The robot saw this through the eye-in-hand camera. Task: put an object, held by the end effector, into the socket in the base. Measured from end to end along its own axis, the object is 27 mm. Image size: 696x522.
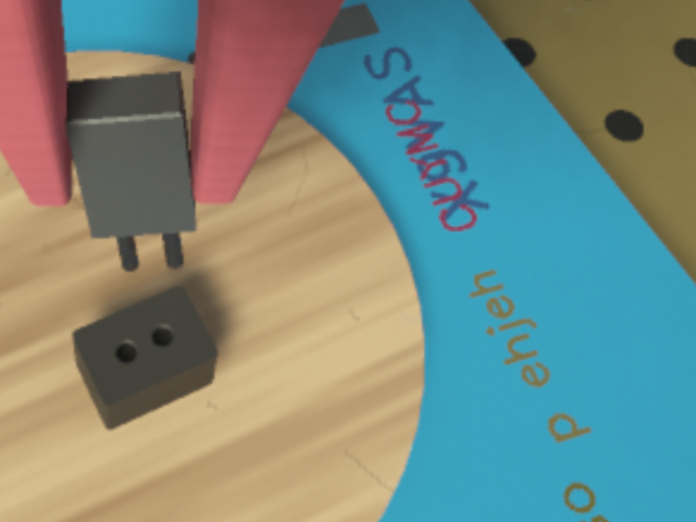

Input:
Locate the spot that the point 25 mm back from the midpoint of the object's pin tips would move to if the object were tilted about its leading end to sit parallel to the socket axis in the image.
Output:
(155, 148)
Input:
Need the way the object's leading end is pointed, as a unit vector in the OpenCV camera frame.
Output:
[0.12, 0.66, 0.74]
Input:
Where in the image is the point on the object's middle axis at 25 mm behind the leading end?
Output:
(126, 113)
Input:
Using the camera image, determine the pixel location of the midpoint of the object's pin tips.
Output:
(152, 263)
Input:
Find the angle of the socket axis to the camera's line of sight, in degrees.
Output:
22°
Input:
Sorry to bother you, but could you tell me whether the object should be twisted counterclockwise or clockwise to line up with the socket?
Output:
Counterclockwise
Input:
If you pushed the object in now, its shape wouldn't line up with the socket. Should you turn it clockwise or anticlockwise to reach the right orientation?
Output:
Turn it anticlockwise.
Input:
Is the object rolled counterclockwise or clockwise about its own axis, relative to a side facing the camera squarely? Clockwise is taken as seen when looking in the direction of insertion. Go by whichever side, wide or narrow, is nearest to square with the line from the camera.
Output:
Clockwise
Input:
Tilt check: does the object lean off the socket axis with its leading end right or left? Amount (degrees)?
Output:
Right, 7°
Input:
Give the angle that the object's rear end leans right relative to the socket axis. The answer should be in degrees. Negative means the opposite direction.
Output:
-7
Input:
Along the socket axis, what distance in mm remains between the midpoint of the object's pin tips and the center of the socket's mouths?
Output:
19 mm
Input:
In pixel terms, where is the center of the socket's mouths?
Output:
(144, 343)
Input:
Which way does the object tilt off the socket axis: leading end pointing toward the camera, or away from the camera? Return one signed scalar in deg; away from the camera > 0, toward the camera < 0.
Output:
-10
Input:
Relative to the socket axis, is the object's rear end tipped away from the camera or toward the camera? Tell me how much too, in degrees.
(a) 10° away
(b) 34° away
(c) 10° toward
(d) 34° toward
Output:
a
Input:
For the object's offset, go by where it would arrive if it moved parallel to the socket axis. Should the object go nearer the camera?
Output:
Yes
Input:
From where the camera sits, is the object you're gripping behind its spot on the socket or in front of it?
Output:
Behind
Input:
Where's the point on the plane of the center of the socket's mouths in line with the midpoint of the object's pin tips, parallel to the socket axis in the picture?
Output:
(151, 328)
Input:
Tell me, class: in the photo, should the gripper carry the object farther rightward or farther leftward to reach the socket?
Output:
It should carry it farther leftward.
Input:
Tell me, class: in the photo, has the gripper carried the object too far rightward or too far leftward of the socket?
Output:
It has carried it too far rightward.
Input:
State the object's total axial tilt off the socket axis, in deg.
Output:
12°
